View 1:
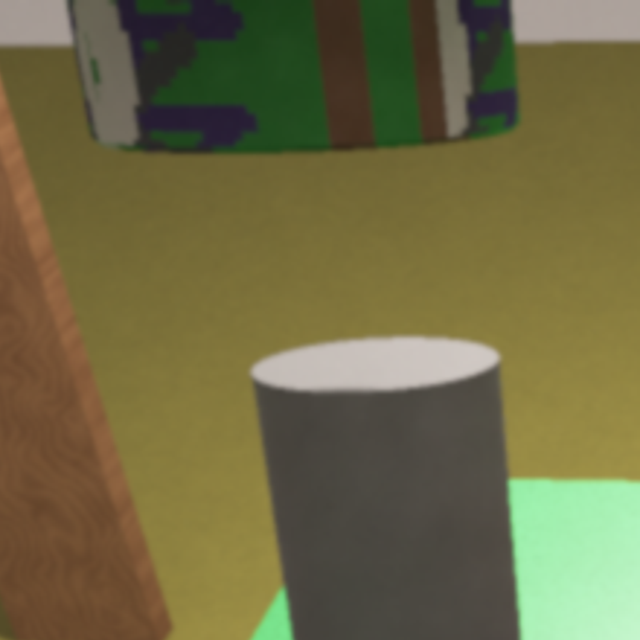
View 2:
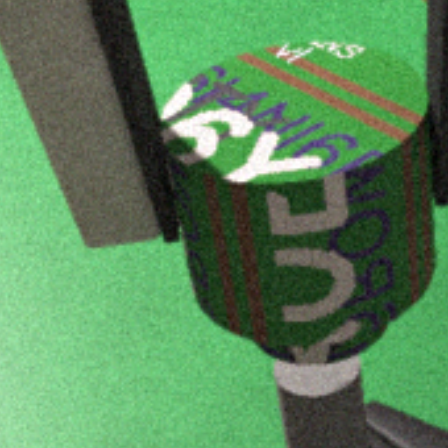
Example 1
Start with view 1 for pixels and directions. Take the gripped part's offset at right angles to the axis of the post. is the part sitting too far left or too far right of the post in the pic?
too far left
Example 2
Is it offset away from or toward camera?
Toward
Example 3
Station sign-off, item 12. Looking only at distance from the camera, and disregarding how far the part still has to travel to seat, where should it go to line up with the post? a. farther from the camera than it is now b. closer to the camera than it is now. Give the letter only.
a
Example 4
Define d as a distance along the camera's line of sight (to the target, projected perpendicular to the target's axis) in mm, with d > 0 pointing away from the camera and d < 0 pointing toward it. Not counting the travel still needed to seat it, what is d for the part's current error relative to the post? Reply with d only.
-3.1
